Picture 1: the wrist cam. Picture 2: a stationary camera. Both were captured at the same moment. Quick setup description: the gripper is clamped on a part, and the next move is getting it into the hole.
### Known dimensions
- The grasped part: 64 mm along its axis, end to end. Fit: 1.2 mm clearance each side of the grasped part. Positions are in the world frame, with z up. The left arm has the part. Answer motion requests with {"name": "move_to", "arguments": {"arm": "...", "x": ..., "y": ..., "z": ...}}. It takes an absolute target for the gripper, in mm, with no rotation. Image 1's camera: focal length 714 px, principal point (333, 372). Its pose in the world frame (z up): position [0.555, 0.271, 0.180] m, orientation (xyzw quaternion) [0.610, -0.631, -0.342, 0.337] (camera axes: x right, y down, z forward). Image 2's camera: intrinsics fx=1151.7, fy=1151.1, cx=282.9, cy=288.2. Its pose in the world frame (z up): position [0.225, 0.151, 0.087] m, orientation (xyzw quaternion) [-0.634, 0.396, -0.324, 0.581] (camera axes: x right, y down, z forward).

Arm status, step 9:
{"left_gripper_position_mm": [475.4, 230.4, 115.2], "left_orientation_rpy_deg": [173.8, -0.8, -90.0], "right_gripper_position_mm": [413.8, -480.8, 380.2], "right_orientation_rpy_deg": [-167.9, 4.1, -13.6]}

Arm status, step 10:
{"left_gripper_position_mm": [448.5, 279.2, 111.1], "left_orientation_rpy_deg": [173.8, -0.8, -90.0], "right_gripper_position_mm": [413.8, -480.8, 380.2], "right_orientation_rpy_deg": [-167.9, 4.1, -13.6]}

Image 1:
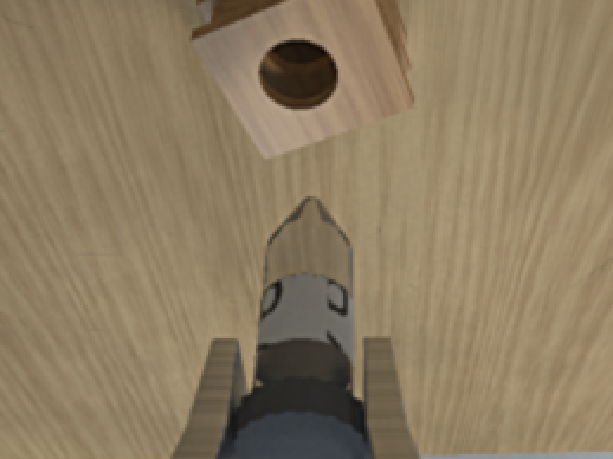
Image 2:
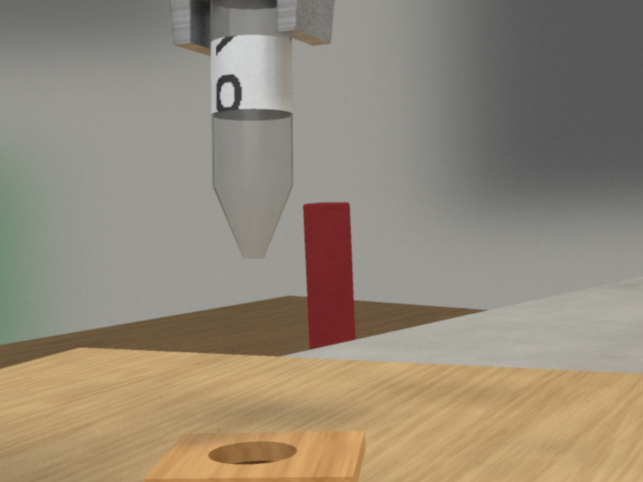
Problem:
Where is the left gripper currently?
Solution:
[448.5, 279.2, 111.1]

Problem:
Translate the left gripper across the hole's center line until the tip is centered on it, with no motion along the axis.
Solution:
{"name": "move_to", "arguments": {"arm": "left", "x": 449.7, "y": 282.8, "z": 111.1}}

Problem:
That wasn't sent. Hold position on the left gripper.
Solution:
{"name": "move_to", "arguments": {"arm": "left", "x": 448.5, "y": 279.2, "z": 111.1}}
